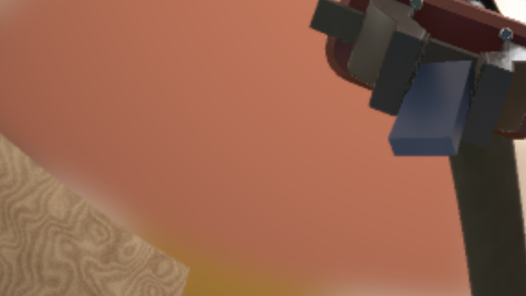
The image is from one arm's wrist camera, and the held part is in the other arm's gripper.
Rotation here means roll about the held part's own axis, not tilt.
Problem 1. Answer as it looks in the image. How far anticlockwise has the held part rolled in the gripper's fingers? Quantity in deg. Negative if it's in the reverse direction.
28.9
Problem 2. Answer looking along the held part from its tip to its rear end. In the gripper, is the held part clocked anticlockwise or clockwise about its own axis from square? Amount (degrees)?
28.9° anticlockwise
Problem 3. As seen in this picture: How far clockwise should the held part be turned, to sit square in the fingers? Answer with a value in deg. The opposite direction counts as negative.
28.9
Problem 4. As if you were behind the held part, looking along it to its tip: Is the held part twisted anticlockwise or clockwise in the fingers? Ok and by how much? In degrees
28.9° clockwise
